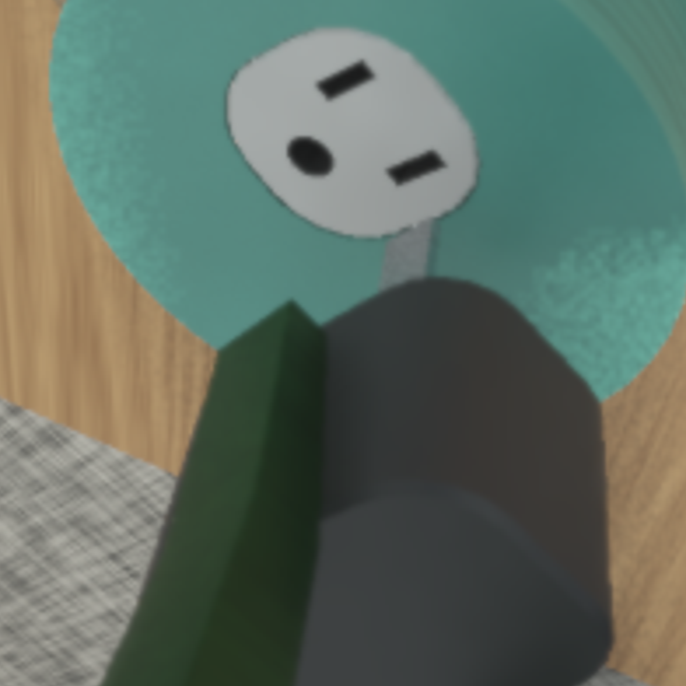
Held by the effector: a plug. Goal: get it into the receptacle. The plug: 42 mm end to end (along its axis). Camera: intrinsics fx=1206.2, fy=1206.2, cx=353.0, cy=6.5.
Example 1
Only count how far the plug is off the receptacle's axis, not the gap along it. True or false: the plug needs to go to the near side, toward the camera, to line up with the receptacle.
True
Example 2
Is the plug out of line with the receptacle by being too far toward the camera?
No
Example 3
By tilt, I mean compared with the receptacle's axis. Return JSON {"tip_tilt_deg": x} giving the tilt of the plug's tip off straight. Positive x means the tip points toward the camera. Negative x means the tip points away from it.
{"tip_tilt_deg": -9}
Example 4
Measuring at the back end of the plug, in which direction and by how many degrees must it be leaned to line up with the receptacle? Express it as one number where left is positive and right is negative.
+10°
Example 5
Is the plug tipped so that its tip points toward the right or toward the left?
Its tip points toward the left.
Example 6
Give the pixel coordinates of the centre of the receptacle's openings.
(347, 140)
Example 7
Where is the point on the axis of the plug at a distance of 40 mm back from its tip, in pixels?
(366, 623)
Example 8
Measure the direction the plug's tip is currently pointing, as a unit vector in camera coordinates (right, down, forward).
[0.14, -0.48, 0.87]
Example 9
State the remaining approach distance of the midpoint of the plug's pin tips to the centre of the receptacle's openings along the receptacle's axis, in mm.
6 mm
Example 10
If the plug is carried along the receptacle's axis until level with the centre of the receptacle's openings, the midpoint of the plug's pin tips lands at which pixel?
(430, 253)
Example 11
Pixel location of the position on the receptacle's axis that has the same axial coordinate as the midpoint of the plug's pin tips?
(327, 173)
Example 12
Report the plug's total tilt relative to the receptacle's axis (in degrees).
14°
